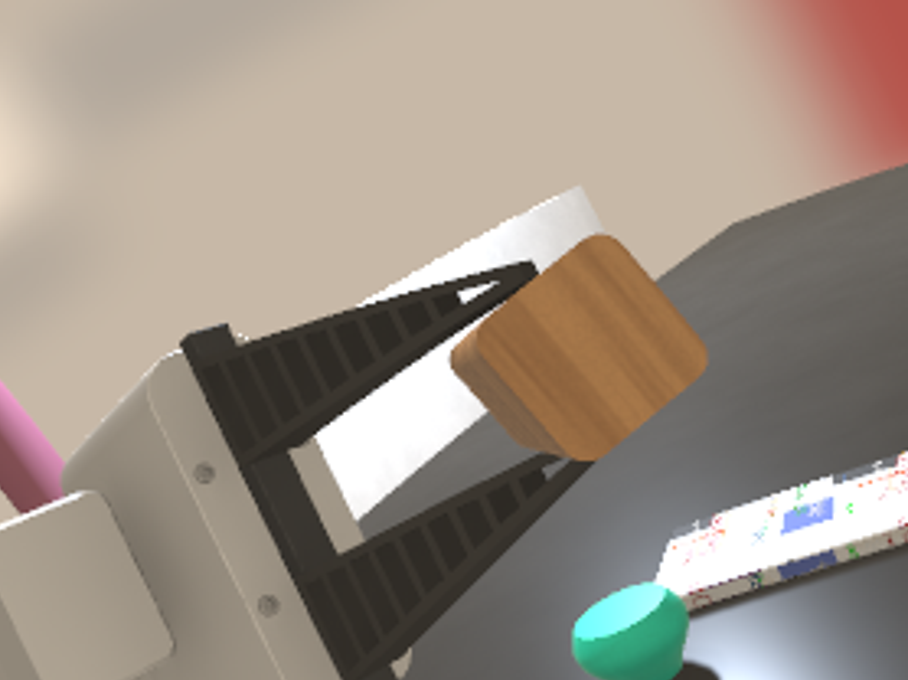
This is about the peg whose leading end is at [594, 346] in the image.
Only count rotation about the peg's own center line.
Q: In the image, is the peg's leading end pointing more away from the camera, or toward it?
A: toward
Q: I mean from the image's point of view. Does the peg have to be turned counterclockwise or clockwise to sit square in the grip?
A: clockwise
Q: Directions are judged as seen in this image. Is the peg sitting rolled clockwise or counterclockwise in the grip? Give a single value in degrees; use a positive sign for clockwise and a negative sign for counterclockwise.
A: -17
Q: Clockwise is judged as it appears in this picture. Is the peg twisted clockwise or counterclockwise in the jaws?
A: counterclockwise
